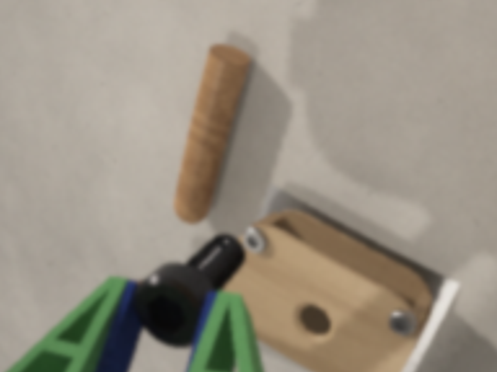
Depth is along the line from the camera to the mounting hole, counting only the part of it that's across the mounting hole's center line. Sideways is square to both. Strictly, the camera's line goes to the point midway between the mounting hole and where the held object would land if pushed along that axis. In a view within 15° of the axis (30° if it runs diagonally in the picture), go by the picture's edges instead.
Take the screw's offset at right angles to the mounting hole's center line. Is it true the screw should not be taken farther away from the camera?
No
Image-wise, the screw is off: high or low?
High
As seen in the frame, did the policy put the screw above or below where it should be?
Above
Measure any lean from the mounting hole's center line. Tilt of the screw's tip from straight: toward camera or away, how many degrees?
Away, 10°
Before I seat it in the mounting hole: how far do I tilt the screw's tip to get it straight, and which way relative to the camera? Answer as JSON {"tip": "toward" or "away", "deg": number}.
{"tip": "toward", "deg": 10}
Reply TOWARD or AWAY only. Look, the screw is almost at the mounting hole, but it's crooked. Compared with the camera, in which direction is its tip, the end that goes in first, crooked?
AWAY
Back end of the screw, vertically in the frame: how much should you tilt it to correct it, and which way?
9°, up
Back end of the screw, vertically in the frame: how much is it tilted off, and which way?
9°, down
